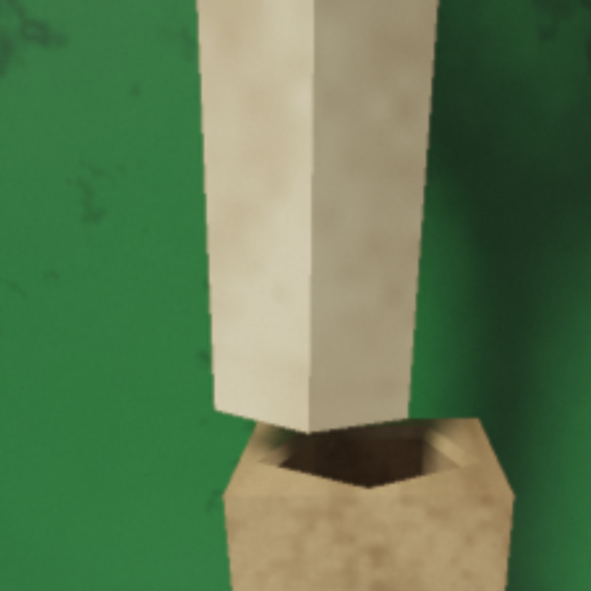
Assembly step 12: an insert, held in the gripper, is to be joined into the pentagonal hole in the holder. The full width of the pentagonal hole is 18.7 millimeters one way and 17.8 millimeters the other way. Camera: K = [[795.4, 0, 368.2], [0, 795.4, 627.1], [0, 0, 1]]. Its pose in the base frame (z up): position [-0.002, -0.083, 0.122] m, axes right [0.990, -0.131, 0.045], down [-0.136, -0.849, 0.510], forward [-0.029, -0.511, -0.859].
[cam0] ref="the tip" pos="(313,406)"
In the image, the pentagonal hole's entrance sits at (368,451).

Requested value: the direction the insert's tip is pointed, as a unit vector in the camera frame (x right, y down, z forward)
[-0.05, 0.87, 0.48]
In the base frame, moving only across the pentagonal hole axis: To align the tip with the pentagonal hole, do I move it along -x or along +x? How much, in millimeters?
5.3 mm +x
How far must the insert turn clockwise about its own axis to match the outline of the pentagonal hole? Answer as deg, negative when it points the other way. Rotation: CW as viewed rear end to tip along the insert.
1
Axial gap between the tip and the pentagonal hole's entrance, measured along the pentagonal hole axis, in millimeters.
4.0 mm
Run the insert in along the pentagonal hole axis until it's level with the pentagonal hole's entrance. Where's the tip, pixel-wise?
(314,446)
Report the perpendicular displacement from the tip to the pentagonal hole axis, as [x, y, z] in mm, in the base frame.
[5.3, -0.7, 1.8]
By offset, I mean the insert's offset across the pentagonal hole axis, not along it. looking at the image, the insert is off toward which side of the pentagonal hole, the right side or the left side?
the left side
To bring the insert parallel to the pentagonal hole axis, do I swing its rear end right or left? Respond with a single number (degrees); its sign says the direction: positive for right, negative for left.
-3
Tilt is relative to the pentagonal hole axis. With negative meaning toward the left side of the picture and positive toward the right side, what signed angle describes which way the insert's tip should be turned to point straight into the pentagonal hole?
+3°
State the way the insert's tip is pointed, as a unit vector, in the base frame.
[-0.18, -0.98, 0.03]
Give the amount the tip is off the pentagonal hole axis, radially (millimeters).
5.6
